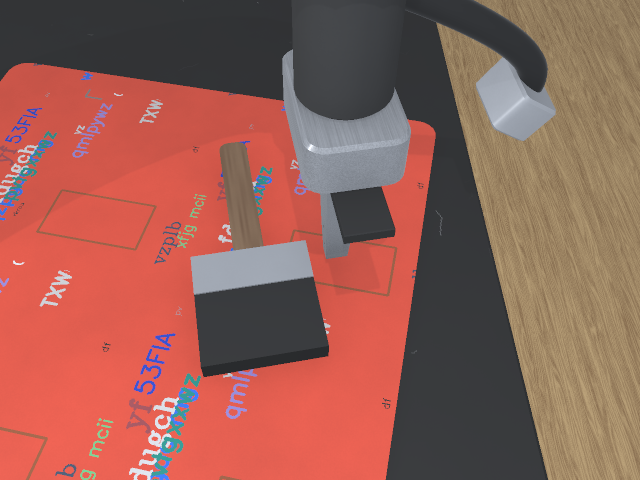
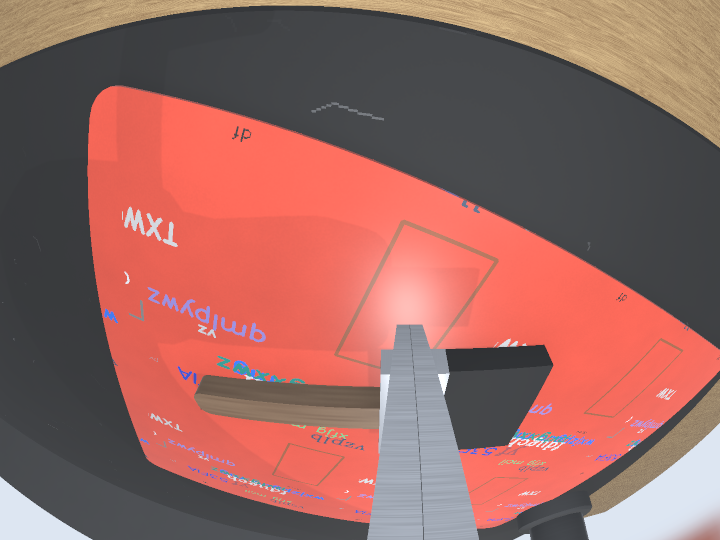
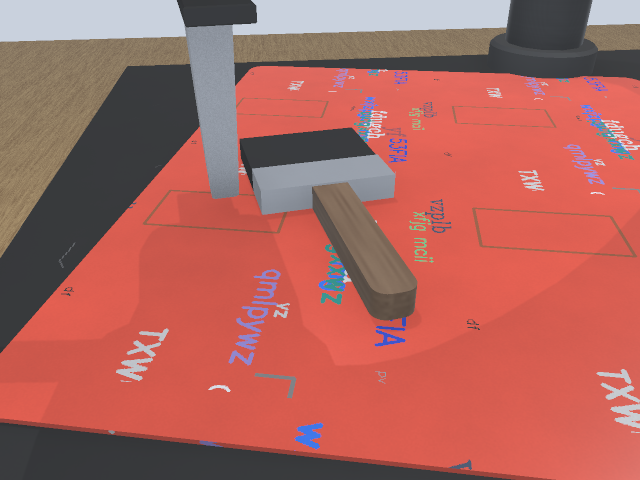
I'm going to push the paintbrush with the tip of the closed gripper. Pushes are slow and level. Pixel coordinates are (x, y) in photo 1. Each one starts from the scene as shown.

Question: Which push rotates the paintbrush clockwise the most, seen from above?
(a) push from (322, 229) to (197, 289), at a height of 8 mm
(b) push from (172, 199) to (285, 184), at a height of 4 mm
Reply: (b)

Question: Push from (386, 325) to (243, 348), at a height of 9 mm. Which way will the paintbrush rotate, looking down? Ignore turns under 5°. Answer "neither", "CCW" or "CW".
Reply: CW

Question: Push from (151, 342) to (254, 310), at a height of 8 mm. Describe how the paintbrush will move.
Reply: It slides, and turns counterclockwise by about 20° (seen from above).

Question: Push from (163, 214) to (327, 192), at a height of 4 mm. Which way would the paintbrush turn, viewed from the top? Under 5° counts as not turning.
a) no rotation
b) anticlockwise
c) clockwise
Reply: c

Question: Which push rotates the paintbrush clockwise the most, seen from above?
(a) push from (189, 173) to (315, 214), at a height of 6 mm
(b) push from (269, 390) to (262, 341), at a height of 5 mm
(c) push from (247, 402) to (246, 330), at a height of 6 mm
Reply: (a)

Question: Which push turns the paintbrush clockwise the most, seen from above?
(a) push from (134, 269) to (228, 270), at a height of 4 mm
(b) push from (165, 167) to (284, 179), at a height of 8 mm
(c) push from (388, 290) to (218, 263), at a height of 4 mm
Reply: (b)

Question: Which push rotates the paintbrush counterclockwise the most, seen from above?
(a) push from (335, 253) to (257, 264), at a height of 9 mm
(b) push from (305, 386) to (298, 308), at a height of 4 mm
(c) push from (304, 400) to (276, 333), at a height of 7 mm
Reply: (b)

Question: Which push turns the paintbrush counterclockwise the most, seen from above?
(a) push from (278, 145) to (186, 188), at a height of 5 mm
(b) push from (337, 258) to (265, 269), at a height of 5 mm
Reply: (a)
